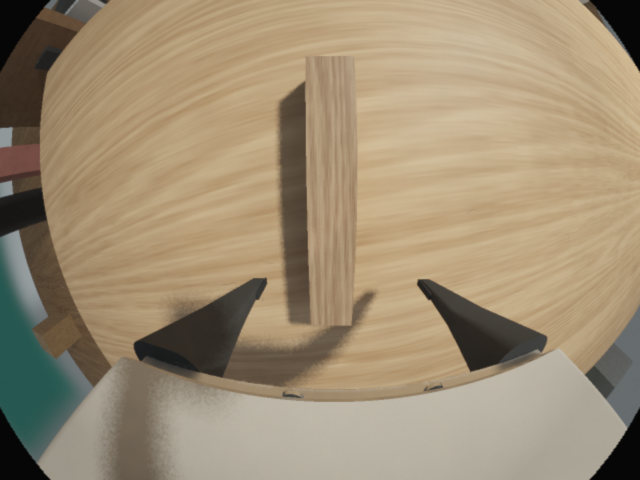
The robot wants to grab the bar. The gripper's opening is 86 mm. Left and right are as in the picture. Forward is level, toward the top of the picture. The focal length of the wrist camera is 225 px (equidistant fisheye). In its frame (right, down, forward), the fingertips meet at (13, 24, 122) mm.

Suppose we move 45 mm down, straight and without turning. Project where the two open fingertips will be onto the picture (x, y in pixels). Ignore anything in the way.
(282, 253) and (395, 255)

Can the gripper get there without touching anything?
No.
